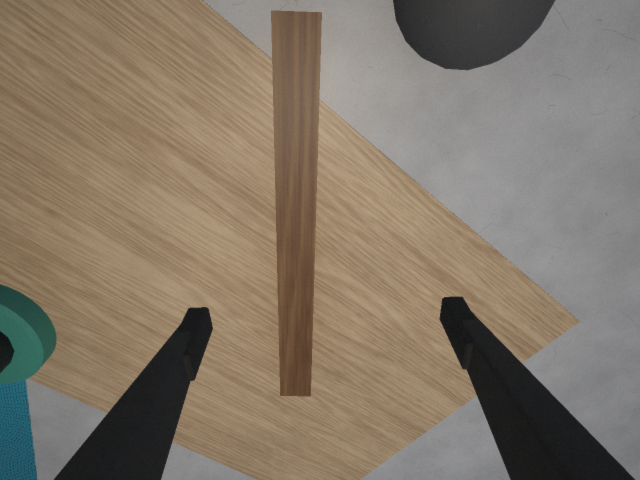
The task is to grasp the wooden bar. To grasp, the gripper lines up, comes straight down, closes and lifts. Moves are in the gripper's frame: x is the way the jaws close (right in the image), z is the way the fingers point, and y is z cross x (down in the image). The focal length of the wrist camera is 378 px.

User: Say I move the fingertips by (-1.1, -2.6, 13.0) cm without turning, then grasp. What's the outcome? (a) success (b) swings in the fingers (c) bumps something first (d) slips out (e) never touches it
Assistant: a

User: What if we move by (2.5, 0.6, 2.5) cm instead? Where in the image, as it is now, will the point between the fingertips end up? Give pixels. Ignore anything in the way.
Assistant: (392, 280)

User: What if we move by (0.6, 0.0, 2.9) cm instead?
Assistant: (340, 262)

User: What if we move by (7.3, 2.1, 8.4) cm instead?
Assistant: (462, 238)

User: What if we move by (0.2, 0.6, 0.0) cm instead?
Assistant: (331, 328)

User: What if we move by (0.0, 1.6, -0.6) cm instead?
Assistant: (328, 369)

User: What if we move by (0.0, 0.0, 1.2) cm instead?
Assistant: (324, 290)

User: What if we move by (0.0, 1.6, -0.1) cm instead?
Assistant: (327, 355)

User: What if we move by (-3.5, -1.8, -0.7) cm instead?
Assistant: (189, 280)
